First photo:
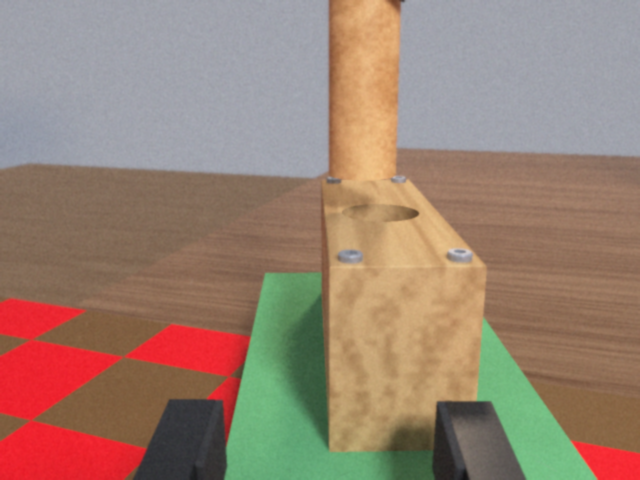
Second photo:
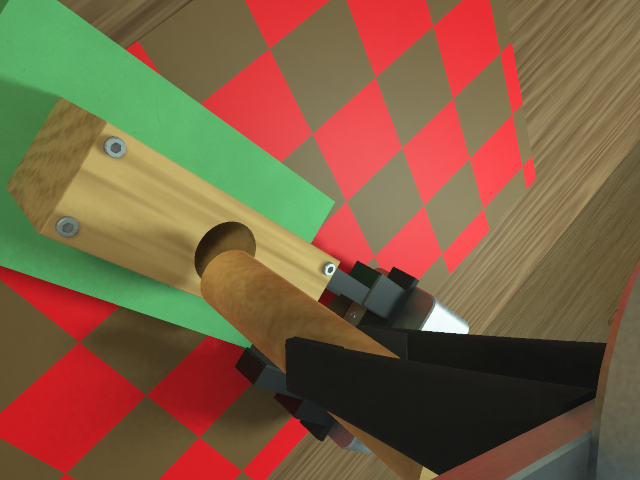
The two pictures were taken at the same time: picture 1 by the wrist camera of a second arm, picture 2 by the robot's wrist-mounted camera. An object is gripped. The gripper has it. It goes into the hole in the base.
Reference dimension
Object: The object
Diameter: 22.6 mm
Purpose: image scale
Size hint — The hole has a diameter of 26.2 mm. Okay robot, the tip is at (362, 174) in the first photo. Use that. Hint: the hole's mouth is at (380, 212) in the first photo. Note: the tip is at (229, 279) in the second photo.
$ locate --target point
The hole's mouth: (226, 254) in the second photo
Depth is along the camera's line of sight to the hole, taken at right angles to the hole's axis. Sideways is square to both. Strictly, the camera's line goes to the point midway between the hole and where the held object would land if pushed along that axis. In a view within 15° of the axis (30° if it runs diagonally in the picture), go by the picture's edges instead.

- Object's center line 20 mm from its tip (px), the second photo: (259, 302)
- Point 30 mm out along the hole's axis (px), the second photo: (269, 285)
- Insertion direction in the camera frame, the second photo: [-0.61, -0.33, 0.72]
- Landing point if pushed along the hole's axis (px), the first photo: (361, 210)
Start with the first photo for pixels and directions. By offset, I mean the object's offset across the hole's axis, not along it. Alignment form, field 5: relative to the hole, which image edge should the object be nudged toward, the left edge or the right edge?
Right edge
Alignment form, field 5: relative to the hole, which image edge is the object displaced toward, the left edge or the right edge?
Left edge
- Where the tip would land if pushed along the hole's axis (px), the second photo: (212, 266)
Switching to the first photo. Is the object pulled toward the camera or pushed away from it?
pushed
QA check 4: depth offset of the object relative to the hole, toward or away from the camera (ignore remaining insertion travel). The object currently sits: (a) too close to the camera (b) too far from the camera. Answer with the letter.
b
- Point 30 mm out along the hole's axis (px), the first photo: (382, 122)
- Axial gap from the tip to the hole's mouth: 12.7 mm
